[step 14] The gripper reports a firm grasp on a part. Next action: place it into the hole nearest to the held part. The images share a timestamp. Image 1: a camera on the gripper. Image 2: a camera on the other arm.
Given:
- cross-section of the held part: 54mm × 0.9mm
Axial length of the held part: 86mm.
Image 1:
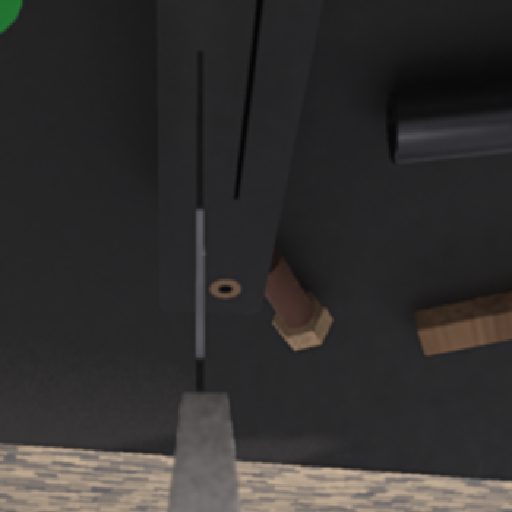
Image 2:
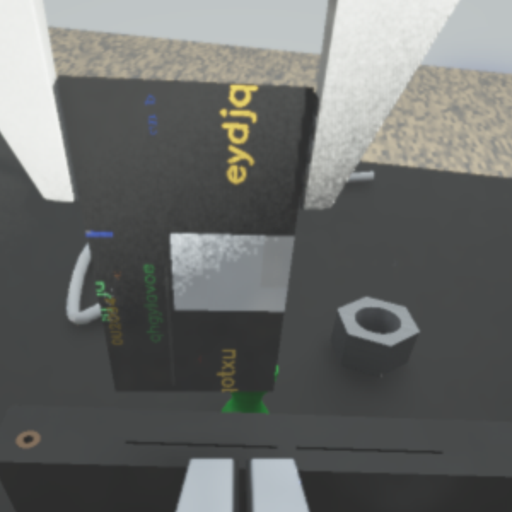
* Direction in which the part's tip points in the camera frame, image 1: [0.00, -0.86, 0.51]

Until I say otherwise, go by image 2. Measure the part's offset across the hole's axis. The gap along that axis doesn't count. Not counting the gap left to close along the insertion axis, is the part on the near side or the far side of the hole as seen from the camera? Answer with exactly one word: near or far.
far
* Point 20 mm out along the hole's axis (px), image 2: [201, 403]
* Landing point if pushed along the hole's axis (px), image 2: [195, 427]
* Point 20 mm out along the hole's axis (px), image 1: [251, 179]
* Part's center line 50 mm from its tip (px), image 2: [191, 248]
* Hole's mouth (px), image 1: [247, 102]

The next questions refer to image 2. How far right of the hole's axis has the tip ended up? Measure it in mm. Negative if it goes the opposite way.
-2.0

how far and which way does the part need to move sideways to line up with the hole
2.0 mm right
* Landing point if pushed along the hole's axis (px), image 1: [201, 111]
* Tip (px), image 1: [201, 177]
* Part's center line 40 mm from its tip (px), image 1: [201, 367]
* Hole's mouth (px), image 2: [201, 444]

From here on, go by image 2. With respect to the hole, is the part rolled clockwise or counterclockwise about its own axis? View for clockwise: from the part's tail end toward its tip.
Counterclockwise

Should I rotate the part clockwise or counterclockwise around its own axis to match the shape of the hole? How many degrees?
Clockwise, 3°
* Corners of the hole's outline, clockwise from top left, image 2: [128, 441], [274, 445], [274, 448], [128, 444]
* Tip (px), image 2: [195, 391]
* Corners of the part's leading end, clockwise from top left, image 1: [197, 58], [203, 58], [203, 263], [199, 263]

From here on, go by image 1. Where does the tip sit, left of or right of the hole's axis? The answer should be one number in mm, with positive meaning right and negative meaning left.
-9.1

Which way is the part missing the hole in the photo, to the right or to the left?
It's missing it to the left.
